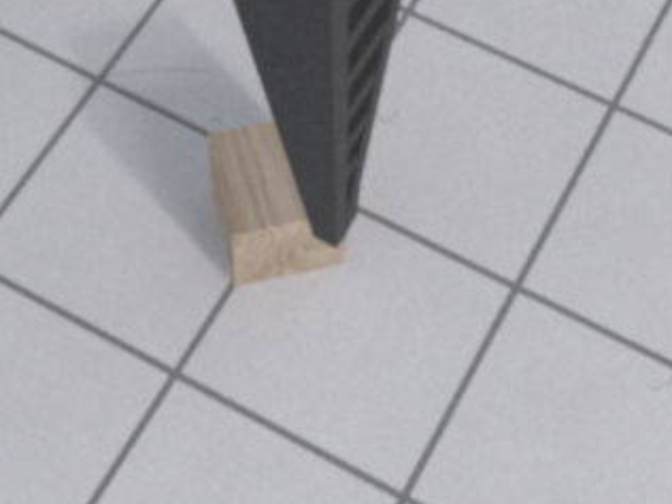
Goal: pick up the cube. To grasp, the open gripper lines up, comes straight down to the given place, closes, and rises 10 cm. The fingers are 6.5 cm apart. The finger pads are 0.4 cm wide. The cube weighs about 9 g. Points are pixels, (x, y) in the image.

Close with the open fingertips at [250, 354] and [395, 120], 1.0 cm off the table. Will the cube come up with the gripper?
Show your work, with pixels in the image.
Way in: clear.
The fingers overlap it by 1.4 cm from their tips.
They meet a corner or a slope.
That's too steep for friction to hold.
Answer: No.
